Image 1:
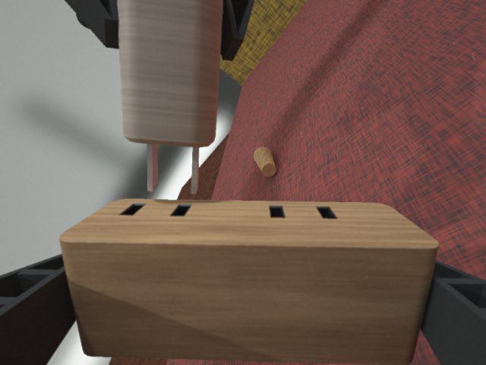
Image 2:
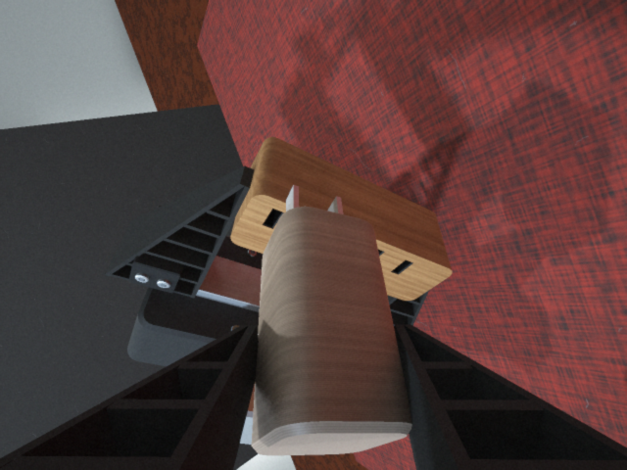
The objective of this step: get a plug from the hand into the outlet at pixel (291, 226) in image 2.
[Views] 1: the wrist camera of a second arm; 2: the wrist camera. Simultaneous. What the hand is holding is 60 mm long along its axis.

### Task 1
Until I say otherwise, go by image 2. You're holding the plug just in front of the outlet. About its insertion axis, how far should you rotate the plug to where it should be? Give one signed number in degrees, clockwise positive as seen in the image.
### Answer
+6.9°
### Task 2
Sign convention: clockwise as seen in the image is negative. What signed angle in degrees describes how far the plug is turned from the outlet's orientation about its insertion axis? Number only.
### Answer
6.9
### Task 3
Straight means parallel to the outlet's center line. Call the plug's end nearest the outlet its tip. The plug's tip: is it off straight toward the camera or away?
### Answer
Toward, by 1.9°.
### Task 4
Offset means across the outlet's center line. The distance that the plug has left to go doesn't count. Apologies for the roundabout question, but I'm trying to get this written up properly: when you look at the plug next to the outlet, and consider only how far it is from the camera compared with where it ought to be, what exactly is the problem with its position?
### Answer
It's too close to the camera
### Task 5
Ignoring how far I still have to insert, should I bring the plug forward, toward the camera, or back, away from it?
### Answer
I should bring it back.
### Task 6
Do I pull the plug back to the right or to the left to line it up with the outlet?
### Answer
left
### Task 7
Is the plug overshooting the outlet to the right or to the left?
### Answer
right
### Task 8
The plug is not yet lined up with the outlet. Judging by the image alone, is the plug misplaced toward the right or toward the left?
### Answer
Toward the right
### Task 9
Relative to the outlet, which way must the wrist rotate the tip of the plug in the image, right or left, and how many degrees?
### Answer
Right, 4.4 degrees
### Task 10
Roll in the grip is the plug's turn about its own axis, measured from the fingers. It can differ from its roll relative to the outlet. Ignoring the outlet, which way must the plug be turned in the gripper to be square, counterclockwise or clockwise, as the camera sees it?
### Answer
It must be turned counterclockwise in the gripper.
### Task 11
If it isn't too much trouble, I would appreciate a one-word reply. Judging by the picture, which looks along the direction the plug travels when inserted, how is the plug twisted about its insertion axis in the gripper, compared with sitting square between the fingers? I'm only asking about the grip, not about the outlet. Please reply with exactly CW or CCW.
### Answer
CW
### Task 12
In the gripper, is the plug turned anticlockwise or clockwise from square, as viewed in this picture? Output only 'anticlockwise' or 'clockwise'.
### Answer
clockwise
